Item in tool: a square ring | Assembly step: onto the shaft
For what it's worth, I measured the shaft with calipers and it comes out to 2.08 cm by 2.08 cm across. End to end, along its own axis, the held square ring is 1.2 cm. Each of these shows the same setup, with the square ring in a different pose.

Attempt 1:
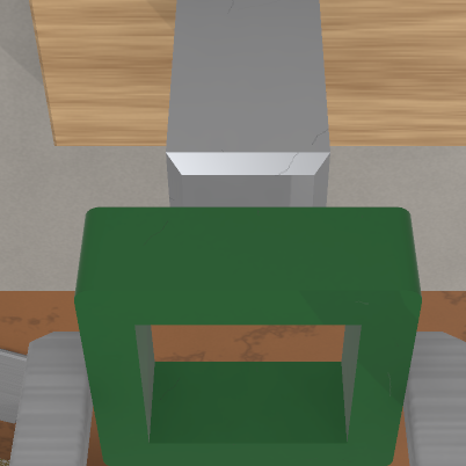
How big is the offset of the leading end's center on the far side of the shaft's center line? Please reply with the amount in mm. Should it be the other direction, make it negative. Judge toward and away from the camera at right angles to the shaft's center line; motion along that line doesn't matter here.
0.0

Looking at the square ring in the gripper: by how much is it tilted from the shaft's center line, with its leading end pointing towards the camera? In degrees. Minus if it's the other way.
0

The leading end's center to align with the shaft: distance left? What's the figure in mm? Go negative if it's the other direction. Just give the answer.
0.0

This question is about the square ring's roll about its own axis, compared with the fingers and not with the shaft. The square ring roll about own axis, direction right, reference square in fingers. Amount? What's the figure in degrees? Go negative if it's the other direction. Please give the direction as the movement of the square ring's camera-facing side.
0
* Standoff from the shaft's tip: 14.1 mm

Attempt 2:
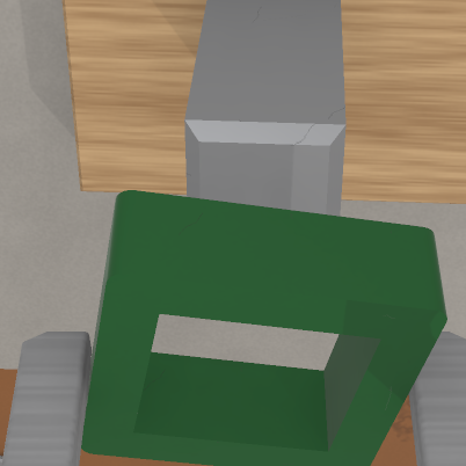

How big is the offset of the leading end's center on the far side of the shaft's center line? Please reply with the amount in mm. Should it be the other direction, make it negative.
4.9

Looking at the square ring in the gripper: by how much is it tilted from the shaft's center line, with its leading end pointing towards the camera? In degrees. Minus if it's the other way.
12

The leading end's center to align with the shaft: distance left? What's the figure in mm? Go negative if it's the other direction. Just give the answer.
-0.7

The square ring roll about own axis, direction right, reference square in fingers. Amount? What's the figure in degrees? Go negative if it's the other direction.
11
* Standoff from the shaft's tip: 16.1 mm

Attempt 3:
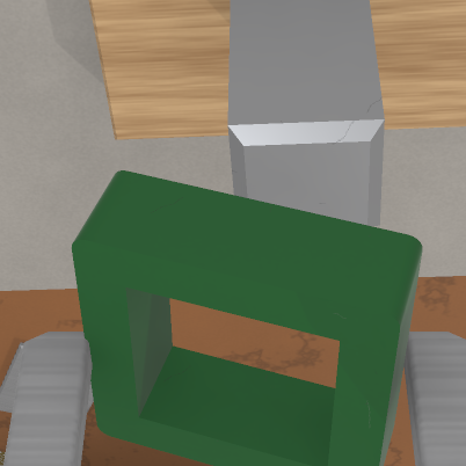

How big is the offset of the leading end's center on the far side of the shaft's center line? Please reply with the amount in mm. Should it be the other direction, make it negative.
-1.6

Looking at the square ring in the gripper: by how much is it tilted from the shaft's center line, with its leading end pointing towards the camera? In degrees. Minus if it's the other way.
-3

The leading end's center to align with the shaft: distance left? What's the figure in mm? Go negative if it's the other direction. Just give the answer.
-6.5

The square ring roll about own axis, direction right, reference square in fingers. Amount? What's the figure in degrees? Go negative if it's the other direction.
0
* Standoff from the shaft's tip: 21.9 mm

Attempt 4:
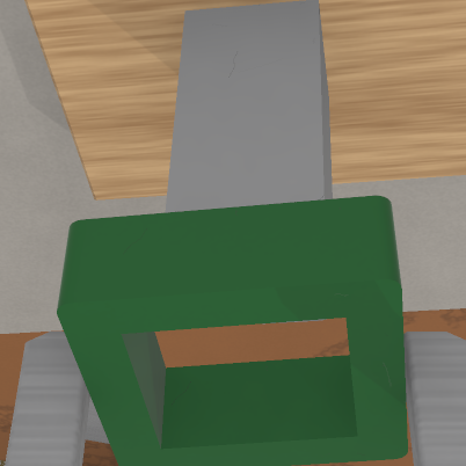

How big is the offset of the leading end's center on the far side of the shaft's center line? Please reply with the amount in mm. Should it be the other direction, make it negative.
-7.6

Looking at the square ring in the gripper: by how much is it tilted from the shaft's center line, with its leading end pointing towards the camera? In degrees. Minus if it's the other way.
-1

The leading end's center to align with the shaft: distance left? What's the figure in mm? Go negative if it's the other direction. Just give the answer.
-0.8

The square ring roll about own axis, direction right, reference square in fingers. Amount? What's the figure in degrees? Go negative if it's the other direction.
-7
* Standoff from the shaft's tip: 8.3 mm

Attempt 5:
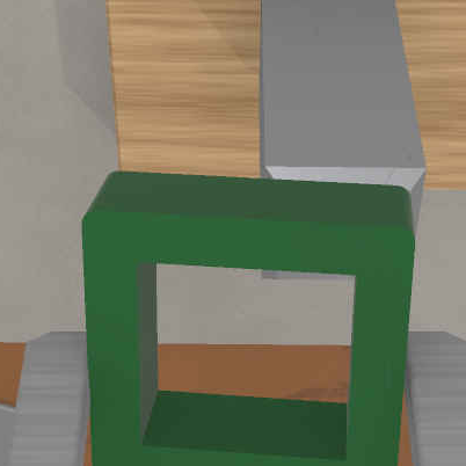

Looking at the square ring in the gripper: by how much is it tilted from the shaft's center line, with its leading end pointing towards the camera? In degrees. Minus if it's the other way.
-19

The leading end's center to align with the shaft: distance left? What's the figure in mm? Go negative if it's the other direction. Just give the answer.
-11.7

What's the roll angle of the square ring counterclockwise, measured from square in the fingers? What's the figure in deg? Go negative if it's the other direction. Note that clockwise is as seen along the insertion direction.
-1
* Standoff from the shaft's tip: 13.5 mm

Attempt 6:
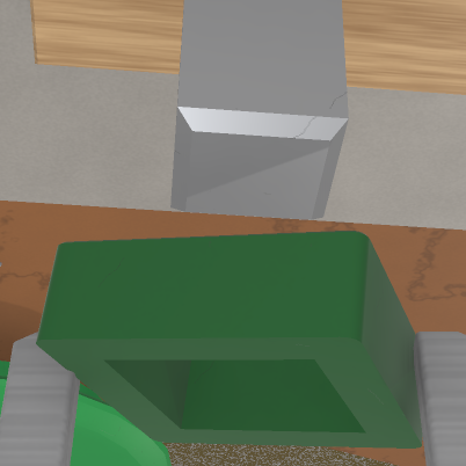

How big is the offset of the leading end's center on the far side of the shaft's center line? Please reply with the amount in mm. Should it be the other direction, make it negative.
4.9

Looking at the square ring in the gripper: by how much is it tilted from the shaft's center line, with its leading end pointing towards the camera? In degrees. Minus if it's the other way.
8

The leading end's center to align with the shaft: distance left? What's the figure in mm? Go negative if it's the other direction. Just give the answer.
-0.1

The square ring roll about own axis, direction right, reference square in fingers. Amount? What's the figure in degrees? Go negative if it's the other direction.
-18
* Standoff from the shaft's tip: 15.5 mm

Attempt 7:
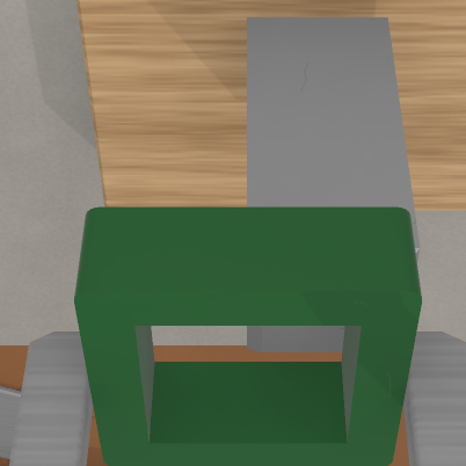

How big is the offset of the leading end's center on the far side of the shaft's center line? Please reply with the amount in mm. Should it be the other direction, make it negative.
-3.5

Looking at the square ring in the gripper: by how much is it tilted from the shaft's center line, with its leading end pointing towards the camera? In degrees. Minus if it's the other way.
0

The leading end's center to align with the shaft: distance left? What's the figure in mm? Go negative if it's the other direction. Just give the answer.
-10.1

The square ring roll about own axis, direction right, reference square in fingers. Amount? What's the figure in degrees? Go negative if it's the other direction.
0
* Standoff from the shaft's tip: 0.9 mm

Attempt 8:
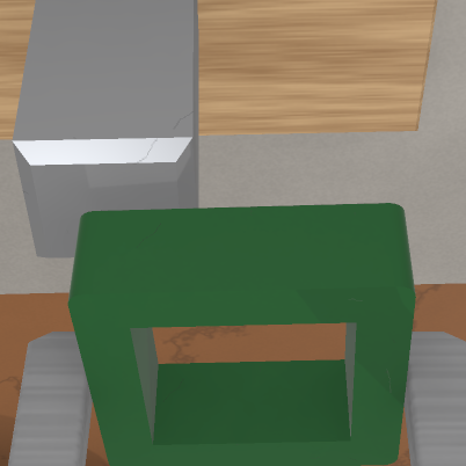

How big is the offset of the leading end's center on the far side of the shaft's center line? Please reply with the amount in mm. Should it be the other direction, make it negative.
8.7

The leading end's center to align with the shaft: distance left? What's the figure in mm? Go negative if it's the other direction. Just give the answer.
17.0

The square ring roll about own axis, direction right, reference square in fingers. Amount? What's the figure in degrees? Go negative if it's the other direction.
-2
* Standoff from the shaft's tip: 7.2 mm
